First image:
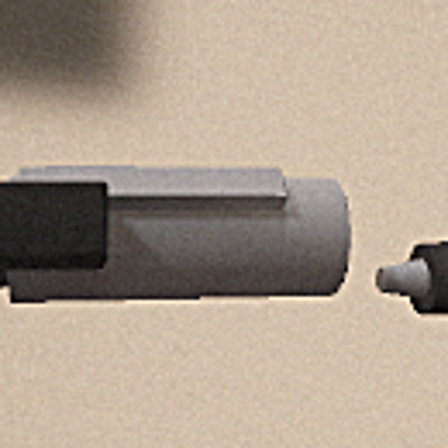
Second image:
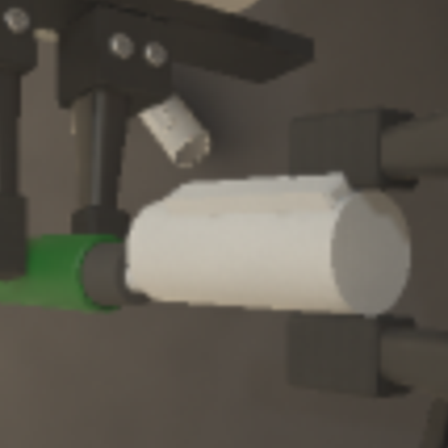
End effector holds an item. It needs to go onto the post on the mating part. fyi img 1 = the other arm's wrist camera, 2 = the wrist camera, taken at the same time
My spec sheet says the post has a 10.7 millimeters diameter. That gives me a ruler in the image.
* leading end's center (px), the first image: (331, 236)
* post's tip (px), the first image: (380, 280)
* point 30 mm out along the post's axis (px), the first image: (150, 284)
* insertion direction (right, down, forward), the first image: [0.94, -0.02, 0.33]
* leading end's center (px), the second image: (166, 250)
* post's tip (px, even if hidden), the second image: (161, 276)
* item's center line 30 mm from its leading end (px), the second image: (316, 252)
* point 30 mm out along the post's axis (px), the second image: (300, 282)
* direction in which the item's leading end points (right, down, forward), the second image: [-0.53, -0.02, 0.85]
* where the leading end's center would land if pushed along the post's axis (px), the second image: (134, 250)
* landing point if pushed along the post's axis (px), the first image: (389, 236)
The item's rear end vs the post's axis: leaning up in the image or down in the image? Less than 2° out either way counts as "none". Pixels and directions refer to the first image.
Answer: none
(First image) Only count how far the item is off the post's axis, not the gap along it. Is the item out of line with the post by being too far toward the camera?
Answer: Yes
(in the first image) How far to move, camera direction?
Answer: 3.4 mm away from the camera.
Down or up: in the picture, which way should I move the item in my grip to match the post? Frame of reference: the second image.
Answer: down
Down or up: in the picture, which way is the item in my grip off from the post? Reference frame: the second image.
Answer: up
